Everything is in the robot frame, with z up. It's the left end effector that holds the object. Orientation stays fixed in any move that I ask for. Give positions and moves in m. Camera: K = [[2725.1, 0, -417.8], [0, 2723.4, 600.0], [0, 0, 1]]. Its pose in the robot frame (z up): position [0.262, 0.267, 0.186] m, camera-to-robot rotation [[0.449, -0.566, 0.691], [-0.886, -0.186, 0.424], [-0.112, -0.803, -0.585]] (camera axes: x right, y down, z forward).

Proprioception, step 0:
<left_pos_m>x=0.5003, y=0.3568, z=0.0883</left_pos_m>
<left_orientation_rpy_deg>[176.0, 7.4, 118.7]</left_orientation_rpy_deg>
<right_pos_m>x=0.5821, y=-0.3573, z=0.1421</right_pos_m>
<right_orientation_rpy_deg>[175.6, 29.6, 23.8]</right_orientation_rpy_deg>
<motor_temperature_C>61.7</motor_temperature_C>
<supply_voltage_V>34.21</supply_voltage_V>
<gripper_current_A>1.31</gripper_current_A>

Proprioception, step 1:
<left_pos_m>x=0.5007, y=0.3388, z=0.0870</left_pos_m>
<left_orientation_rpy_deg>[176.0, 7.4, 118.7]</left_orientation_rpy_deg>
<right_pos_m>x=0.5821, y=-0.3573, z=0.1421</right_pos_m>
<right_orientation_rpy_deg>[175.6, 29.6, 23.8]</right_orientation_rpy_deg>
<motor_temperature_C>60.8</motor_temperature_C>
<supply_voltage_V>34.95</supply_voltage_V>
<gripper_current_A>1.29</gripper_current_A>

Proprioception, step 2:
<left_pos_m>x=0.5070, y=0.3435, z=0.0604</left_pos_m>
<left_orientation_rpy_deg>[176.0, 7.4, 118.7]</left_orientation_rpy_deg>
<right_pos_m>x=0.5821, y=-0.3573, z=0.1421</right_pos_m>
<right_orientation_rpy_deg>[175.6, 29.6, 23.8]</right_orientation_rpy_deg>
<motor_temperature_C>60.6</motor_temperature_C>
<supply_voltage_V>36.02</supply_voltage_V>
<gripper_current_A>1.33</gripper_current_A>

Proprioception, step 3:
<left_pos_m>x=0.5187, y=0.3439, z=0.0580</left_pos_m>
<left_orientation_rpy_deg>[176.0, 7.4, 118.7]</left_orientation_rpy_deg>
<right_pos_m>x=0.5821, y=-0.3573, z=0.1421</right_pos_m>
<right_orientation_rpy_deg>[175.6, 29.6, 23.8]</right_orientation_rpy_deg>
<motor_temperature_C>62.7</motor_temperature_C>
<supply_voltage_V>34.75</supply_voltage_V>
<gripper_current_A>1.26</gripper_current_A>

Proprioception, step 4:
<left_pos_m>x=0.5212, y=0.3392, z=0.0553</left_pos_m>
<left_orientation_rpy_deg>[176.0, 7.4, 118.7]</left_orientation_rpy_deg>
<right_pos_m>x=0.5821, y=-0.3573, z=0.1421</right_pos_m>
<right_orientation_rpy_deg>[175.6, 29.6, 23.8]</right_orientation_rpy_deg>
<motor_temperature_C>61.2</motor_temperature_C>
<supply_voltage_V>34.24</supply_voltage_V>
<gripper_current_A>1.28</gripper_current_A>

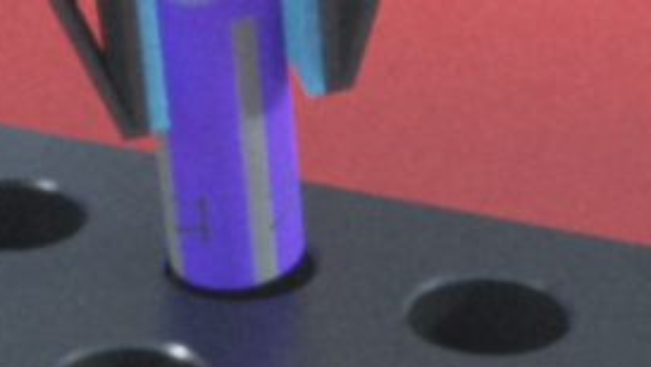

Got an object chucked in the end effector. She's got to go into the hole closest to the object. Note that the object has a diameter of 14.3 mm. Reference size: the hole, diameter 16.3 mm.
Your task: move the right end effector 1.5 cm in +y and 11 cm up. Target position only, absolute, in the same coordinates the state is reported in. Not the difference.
x=0.5821, y=-0.3423, z=0.2521
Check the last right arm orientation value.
[175.6, 29.6, 23.8]
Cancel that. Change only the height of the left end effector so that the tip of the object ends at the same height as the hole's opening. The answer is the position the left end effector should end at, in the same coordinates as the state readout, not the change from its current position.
x=0.5212, y=0.3392, z=0.0542
